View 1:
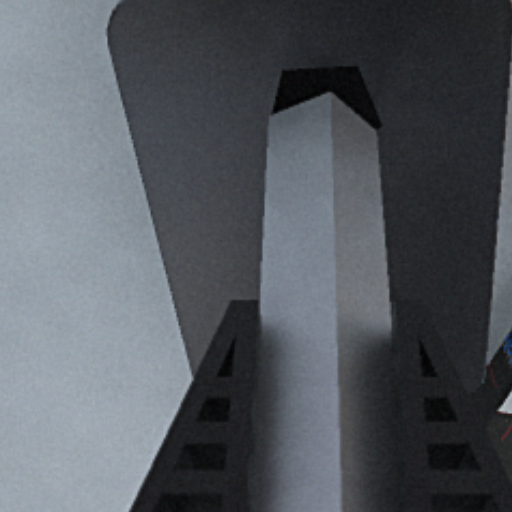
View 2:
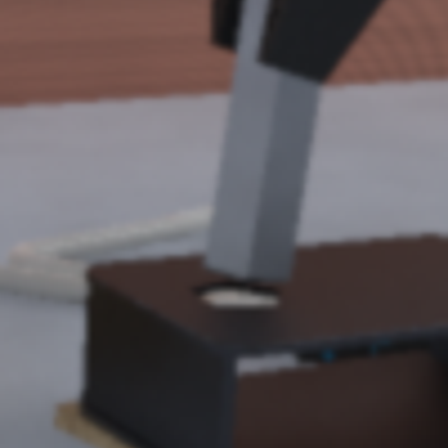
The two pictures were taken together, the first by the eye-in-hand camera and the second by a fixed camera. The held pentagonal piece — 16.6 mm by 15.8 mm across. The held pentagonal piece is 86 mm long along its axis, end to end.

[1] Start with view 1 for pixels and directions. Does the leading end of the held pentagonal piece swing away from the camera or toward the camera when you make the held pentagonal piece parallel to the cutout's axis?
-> away
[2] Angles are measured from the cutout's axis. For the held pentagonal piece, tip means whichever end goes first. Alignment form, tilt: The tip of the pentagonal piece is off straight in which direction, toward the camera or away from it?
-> The tip is off straight by 6° toward the camera.
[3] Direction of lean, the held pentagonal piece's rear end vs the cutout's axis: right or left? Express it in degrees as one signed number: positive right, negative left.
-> 1
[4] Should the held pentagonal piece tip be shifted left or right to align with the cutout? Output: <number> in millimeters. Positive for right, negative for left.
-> 0
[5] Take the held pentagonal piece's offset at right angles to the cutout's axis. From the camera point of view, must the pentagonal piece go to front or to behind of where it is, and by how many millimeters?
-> To front, 1 mm
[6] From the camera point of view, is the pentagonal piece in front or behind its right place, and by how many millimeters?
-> Behind, 1 mm
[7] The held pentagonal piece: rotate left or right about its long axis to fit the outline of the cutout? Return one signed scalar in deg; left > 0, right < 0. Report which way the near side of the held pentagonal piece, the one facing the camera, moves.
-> -22
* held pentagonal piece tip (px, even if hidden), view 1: (319, 134)
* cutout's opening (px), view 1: (323, 112)
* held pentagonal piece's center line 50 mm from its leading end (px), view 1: (323, 406)
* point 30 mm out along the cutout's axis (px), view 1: (321, 233)
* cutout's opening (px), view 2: (237, 293)
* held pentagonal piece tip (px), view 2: (246, 274)
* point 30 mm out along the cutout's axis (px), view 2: (247, 140)
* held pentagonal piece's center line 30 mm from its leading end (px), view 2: (271, 120)
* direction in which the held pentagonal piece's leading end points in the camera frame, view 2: [-0.17, 0.96, 0.21]
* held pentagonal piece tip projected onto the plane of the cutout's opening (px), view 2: (245, 293)
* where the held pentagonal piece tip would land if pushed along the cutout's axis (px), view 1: (320, 120)
